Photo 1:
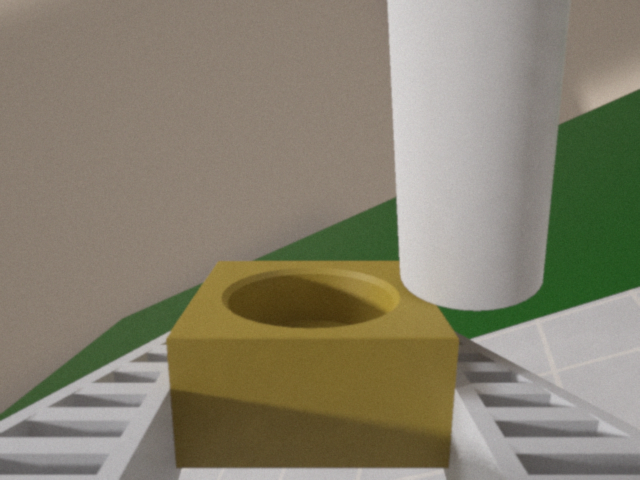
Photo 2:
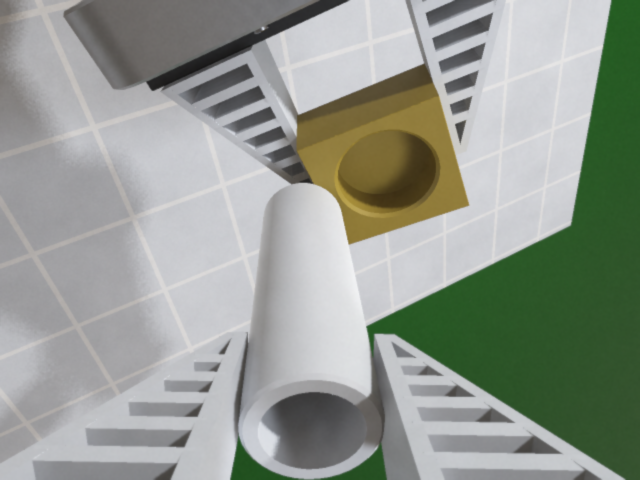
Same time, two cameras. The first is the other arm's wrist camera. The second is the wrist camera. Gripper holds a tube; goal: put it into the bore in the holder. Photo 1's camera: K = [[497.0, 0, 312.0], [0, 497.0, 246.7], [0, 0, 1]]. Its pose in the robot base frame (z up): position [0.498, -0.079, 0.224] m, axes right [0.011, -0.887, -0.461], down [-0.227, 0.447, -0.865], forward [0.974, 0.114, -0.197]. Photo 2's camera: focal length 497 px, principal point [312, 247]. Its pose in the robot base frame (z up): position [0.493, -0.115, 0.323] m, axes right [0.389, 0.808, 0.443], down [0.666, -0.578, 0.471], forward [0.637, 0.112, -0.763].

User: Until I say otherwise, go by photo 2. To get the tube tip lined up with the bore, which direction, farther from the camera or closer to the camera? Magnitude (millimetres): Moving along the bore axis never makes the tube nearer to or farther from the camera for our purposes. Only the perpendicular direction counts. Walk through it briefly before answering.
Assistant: Photo 2: tip at [302, 220], bore at [387, 176]
Photo 1: tip at [468, 271], bore at [310, 292]
Let g be the gap along the axis, d the offset away from photo 2's camera, and s the offset to the right in photo 2
s ≈ -30.2 mm
In photo 2 it looks 7.8 mm out along the axis: 0.58 g + 0.81 d + 0.13 s = 7.8
In photo 1 it looks 4.2 mm out along the axis: 0.94 g + 0.32 d + 0.1 s = 4.2
Solving: g = 3.6 mm, d = 11.9 mm
=> 11.9 mm closer
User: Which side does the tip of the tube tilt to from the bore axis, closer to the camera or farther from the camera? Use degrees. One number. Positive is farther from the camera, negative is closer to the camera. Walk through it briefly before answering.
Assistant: Tip at [302, 220]
50 mm back along its center line: [306, 300]
If it were straight, that would be at [302, 334]
The difference has a component of 29.0 px closer to the camera
At about 2.42 px/mm, that's 29.0 / 2.42 = 12.0 mm
Its rear end leans asin(12.0 / 50) = 14° that way, so its tip points farther from the camera
=> 14
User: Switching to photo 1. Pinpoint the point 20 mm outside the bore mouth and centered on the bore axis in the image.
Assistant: [310, 193]
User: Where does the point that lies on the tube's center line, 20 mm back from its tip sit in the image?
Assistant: [471, 179]
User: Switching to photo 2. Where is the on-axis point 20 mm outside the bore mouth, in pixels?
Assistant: [395, 213]
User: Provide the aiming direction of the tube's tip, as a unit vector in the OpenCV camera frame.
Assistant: [-0.04, -0.47, 0.88]
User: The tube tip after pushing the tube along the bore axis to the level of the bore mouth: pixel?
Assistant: [302, 213]
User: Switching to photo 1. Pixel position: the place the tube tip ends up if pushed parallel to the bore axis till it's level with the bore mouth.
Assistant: [467, 288]
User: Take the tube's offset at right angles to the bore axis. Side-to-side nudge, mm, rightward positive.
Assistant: -31.4 mm
